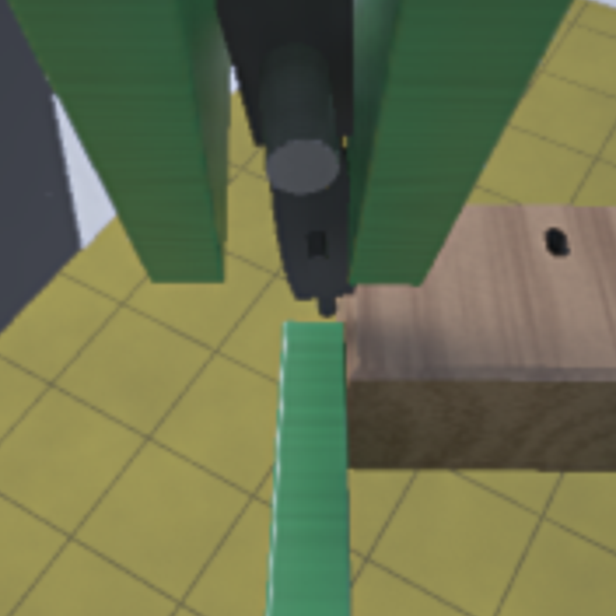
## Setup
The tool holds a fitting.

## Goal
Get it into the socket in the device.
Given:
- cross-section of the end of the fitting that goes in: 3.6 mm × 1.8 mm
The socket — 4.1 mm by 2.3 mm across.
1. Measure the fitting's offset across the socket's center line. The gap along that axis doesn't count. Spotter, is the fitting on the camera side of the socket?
Yes

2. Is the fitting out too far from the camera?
No

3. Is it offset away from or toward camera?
Toward

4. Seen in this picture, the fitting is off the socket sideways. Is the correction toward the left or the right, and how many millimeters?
Toward the right, 20.3 mm

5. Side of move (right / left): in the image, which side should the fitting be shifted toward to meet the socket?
Right

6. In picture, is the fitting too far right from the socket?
No

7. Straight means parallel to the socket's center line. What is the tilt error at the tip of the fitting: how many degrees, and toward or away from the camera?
3° away from the camera

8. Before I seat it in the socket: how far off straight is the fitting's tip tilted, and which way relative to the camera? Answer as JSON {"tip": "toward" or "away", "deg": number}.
{"tip": "away", "deg": 3}

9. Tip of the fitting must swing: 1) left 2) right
1

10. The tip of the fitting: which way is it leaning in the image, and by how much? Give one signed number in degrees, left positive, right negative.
-6°

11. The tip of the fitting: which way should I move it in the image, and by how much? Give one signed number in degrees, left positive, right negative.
6°
